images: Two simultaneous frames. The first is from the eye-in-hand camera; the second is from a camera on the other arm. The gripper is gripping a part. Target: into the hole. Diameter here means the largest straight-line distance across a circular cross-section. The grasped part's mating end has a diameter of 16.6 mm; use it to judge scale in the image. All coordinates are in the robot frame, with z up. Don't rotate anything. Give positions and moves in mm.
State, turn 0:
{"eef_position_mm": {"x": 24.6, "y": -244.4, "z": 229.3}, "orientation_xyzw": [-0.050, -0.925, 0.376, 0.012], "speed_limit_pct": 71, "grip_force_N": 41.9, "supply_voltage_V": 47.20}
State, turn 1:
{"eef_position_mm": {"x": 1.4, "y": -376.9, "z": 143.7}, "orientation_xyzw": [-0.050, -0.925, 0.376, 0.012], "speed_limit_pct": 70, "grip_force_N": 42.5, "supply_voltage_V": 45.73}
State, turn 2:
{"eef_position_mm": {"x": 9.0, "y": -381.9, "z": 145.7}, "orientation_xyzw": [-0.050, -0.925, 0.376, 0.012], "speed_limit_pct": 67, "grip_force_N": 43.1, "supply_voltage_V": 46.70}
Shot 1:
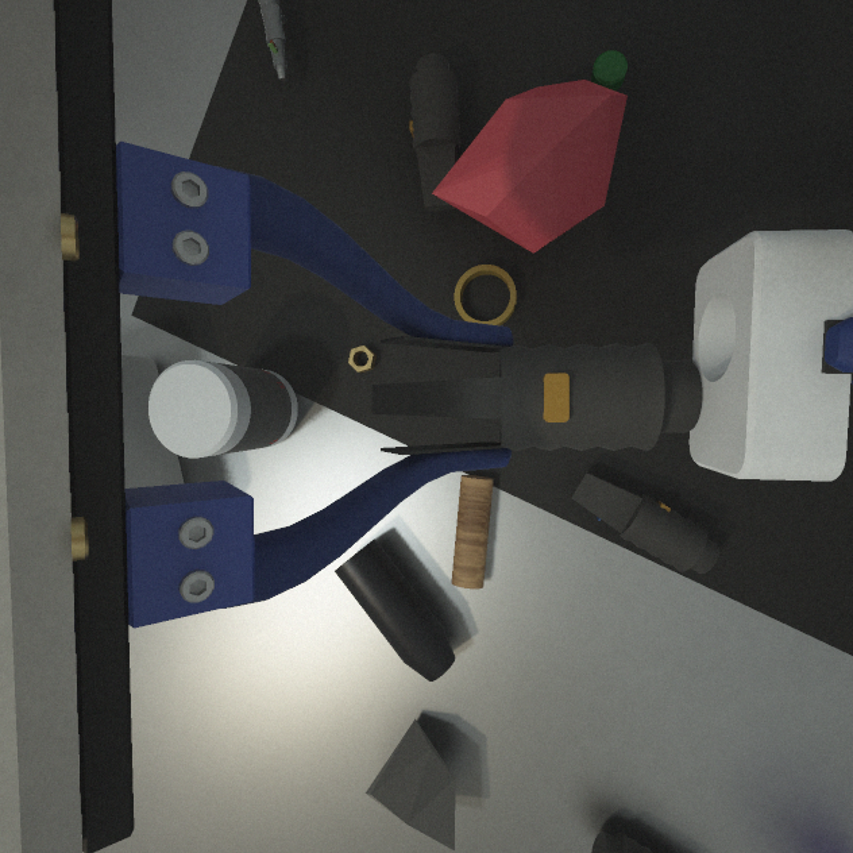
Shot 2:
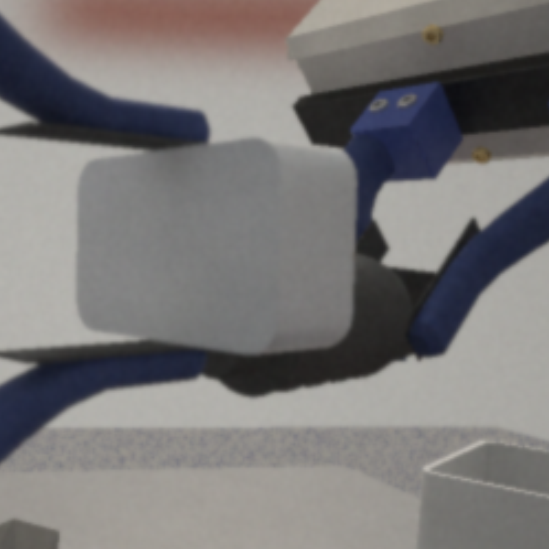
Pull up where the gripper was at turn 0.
{"x": 24.6, "y": -244.4, "z": 229.3}
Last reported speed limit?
67%
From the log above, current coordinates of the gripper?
{"x": 9.0, "y": -381.9, "z": 145.7}
